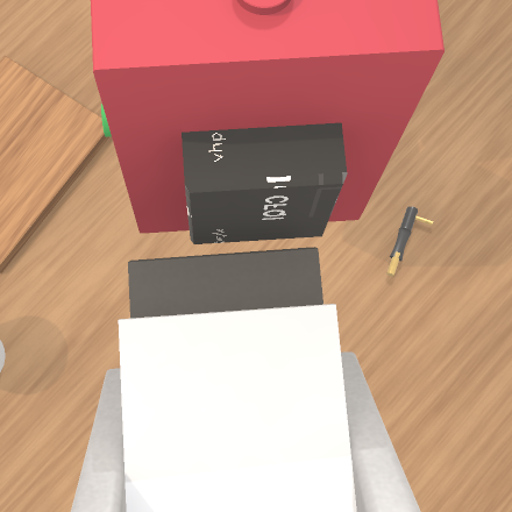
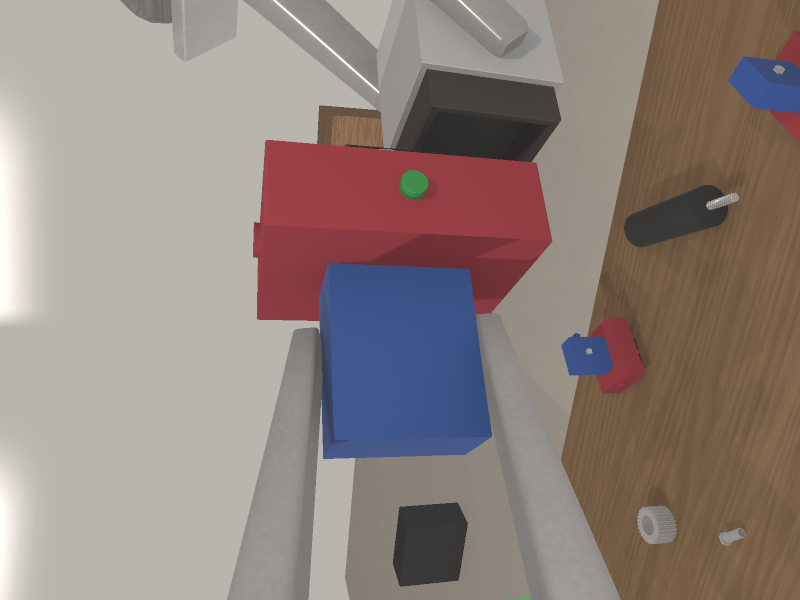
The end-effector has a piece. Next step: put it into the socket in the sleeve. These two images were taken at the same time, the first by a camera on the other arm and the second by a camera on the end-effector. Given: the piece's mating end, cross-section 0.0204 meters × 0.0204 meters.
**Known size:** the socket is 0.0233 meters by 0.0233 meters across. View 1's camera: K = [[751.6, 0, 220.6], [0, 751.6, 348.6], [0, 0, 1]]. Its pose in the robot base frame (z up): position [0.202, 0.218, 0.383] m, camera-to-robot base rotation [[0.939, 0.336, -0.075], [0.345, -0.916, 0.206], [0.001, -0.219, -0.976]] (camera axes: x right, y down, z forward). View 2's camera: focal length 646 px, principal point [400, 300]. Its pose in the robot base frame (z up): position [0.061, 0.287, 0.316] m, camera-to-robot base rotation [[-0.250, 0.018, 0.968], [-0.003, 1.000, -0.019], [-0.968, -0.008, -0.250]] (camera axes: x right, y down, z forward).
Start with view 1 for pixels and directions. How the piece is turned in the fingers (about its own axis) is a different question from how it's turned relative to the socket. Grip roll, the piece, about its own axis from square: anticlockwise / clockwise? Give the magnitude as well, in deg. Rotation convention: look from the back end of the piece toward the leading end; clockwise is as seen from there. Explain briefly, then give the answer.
Across its leading end, its midline runs from [191, 221] to [331, 212]
Square in the fingers, that would run from [193, 214] to [326, 219]
So it's rolled about 15° clockwise
Answer: 15° clockwise
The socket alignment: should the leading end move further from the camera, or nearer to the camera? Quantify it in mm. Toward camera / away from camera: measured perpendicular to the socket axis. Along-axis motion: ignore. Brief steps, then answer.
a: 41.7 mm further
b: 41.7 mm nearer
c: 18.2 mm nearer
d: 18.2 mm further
View 1: leading end at [261, 216], socket at [224, 279]
View 2: leading end at [383, 177], socket at [473, 156]
Let g be the gap along the axis, d the offset away from view 1's camera, and s the offset to the right in view 1
s ≈ 6.3 mm
In view 1 it looks 8.3 mm out along the axis: 0.96 g - 0.28 d + 0.01 s = 8.3
In view 2 it looks -19.1 mm across the axis (right is positive): 0.89 d - 0.46 s = -19.1
Solving: g = 3.3 mm, d = -18.2 mm
Answer: d
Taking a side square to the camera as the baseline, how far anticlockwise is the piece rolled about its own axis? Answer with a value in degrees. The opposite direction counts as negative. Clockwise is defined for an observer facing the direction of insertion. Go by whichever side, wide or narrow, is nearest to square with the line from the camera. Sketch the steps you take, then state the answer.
Across its leading end, its midline runs from [191, 221] to [331, 212]
Square to the camera, that would run from [192, 223] to [332, 210]
So it's rolled about 5° anticlockwise
Answer: 5
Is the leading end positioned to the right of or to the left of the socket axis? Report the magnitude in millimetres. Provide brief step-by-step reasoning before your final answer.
Leading end at [261, 216], socket at [224, 279]
Gap along the axis ≈ 3.2 mm
Pushed straight in, it lands at [263, 238]
Its miss has a component of 41.9 px to the right
Scale that way ≈ 6.7 px/mm
Offset = 41.9 / 6.7 = 6.3 mm
Answer: 6.3 mm right
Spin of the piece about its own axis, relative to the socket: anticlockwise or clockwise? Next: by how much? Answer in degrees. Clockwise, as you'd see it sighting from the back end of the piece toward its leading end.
2° anticlockwise
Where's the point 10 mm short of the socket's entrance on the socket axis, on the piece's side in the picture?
[220, 221]
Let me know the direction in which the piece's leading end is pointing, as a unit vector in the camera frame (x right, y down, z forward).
[0.07, 0.98, -0.20]
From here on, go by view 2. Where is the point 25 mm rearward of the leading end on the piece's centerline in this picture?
[392, 283]
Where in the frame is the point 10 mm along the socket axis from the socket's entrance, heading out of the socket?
[479, 196]
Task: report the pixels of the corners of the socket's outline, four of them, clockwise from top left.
[438, 113], [547, 127], [502, 192], [406, 183]
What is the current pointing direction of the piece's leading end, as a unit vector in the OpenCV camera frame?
[-0.08, -0.91, 0.42]
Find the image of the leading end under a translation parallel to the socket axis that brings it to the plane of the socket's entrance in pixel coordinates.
[382, 165]
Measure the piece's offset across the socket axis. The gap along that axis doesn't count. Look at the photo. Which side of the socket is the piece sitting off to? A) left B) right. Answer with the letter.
A
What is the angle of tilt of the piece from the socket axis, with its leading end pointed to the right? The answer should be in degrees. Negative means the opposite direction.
0
